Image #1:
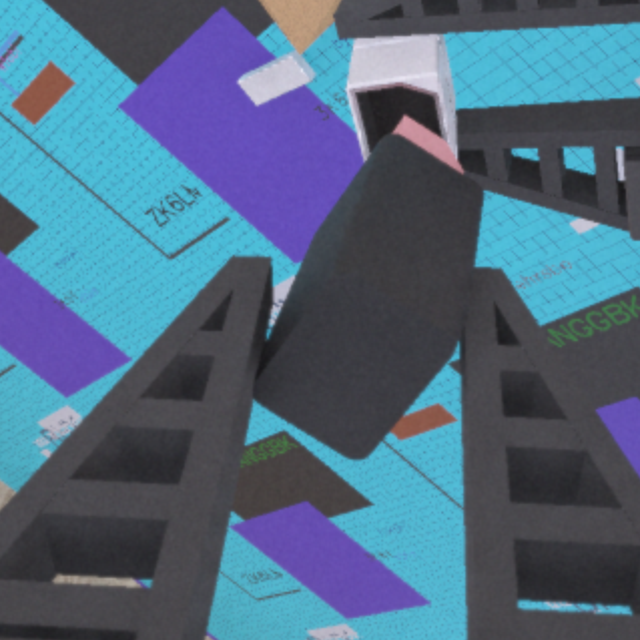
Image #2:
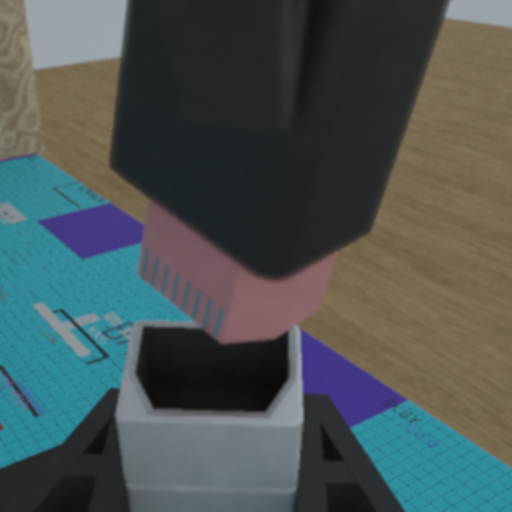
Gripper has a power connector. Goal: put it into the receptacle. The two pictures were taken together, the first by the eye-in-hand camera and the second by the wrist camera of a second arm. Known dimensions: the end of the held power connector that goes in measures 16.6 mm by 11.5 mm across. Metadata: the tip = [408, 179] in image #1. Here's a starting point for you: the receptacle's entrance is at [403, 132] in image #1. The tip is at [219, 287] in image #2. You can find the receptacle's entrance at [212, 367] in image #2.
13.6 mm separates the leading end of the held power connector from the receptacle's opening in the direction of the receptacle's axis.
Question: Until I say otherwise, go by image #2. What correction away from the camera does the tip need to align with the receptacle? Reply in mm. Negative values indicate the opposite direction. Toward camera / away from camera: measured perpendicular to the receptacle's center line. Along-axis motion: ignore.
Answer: 1

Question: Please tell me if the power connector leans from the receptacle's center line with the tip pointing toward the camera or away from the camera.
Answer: toward

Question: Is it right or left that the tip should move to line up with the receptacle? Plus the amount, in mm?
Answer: left, 1 mm

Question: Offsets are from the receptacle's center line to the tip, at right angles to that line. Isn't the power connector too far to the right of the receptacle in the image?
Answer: Yes

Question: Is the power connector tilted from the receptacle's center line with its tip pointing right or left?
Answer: left

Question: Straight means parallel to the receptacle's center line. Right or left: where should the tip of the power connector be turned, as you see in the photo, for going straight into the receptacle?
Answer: right

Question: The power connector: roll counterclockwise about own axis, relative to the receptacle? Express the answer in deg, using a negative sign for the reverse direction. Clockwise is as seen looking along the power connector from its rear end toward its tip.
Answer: -42
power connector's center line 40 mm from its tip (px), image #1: [354, 357]
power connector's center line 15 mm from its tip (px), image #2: [248, 158]
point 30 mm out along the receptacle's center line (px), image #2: [208, 140]
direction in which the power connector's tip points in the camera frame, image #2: [-0.20, 0.81, 0.55]
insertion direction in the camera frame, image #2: [-0.02, 0.78, 0.63]
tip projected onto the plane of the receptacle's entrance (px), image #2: [220, 377]
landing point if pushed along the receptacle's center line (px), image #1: [410, 127]

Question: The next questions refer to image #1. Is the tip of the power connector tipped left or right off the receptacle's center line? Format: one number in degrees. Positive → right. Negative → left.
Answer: 7

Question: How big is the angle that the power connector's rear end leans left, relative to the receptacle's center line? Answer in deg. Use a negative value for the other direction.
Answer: 7
